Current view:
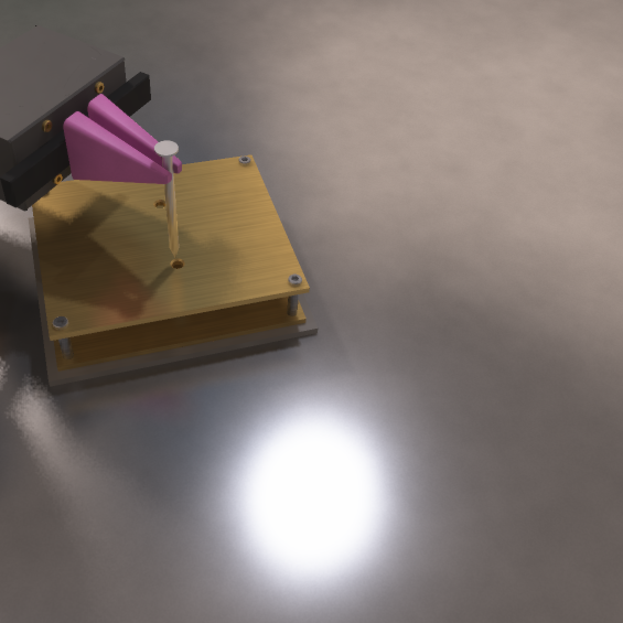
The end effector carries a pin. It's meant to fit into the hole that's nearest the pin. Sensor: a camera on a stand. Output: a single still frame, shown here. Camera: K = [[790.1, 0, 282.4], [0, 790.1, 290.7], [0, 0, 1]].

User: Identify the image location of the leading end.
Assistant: (175, 257)
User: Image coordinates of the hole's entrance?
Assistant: (177, 263)
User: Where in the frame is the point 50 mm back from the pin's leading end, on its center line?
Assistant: (168, 173)
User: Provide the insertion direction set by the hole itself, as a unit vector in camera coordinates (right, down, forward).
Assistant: [-0.05, 0.68, 0.73]
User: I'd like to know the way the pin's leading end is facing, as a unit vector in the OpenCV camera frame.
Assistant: [-0.04, 0.67, 0.74]
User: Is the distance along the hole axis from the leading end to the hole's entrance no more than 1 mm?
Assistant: no
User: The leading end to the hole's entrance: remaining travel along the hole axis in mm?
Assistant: 4.2 mm
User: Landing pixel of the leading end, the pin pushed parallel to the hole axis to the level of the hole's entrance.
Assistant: (175, 263)
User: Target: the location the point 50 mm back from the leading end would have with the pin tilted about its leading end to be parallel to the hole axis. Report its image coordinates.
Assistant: (169, 172)
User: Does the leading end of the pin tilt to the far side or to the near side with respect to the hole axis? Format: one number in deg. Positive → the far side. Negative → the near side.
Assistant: 0.2
